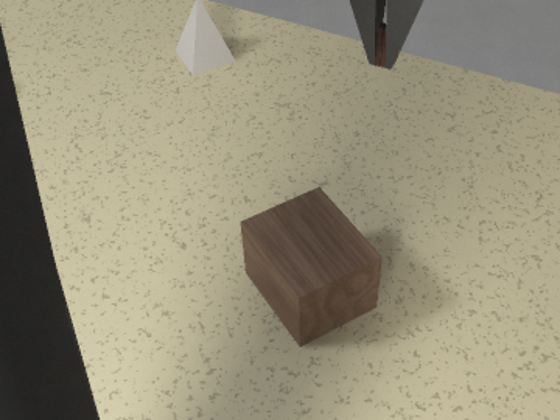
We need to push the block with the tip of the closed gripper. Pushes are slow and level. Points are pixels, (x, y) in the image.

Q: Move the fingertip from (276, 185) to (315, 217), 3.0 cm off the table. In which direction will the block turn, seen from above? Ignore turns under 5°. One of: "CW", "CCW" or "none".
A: CW
